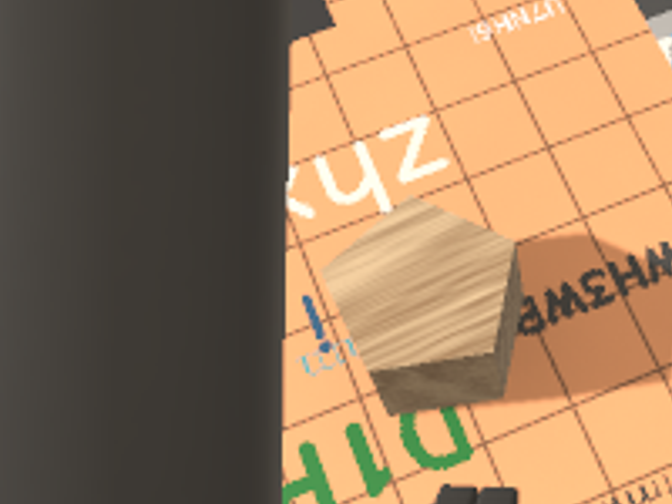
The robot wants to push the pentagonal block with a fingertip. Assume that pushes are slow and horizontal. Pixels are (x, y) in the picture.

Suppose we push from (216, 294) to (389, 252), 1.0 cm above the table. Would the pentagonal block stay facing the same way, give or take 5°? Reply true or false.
false

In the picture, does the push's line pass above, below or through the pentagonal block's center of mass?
Above it

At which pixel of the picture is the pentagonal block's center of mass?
(429, 311)

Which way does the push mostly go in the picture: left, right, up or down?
right
